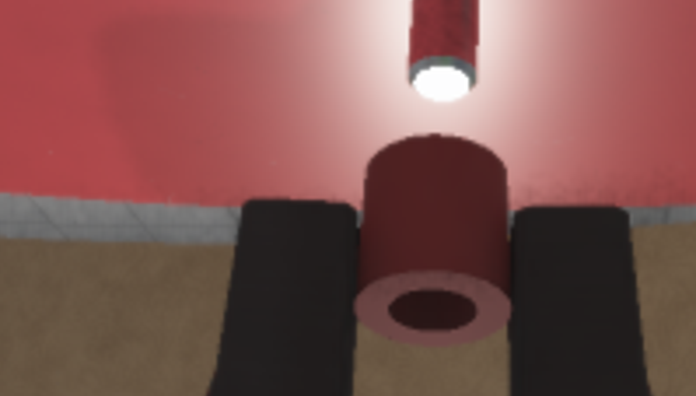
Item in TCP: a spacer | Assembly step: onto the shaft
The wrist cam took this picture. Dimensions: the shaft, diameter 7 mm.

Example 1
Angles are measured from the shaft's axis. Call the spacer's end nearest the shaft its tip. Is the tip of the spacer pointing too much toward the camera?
No
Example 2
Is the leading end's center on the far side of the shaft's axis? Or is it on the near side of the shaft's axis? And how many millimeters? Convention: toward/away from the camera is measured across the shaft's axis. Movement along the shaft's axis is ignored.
far side, 4.7 mm
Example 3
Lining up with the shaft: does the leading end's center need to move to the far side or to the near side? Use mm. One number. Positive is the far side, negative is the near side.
-4.7
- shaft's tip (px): [442, 84]
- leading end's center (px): [436, 176]
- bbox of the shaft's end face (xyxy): [415, 67, 469, 99]
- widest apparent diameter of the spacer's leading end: 142 px
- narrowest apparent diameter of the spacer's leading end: 84 px
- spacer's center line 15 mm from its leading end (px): [433, 309]
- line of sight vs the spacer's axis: 53 degrees
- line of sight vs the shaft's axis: 54 degrees
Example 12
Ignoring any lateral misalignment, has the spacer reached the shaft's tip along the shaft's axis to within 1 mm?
no
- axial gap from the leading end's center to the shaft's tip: 7.8 mm
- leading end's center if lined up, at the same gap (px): [439, 150]
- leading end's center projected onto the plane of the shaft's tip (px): [438, 111]
